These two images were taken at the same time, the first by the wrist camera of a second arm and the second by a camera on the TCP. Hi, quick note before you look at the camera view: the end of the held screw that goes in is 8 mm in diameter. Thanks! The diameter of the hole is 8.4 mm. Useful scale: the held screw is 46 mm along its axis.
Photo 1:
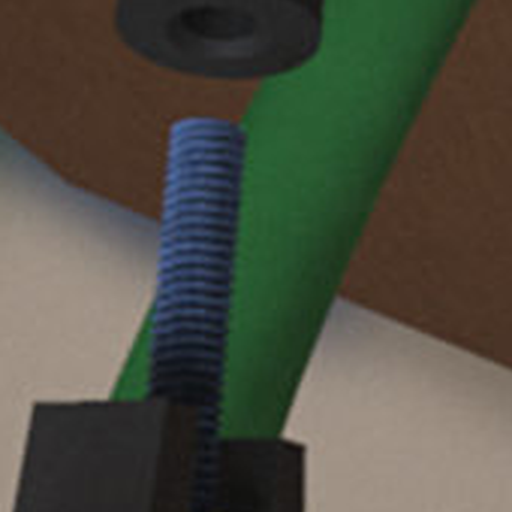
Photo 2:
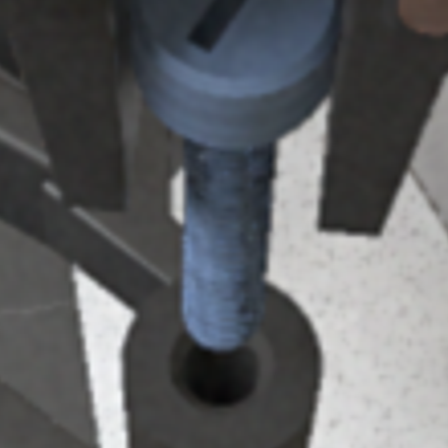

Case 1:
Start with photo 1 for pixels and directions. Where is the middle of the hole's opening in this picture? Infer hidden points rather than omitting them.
(218,33)

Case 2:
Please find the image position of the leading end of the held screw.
(209,132)

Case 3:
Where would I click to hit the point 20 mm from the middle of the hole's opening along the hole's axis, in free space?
(201,217)

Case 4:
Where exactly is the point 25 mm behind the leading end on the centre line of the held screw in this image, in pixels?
(186,375)

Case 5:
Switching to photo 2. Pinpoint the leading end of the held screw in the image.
(223,313)

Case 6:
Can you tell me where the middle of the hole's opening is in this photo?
(221,364)

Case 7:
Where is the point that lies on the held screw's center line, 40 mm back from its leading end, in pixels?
(234,47)

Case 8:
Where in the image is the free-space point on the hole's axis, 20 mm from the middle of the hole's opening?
(225,266)

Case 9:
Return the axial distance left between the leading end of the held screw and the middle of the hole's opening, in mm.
11.0 mm

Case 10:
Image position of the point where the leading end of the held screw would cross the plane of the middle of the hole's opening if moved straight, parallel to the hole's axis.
(221,364)

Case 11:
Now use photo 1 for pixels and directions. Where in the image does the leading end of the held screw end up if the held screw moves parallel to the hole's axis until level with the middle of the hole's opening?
(218,33)
